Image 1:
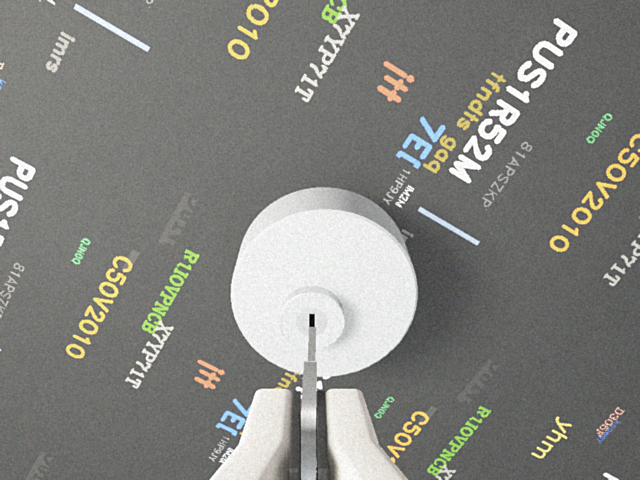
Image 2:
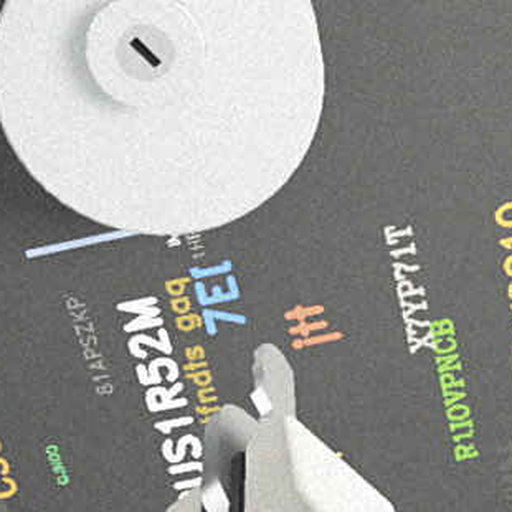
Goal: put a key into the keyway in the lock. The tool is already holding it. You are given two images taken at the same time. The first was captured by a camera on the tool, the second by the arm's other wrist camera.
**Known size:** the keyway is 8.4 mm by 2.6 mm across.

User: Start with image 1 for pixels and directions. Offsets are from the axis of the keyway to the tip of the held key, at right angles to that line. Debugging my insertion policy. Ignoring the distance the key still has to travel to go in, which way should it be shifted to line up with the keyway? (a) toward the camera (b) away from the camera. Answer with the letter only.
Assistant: b
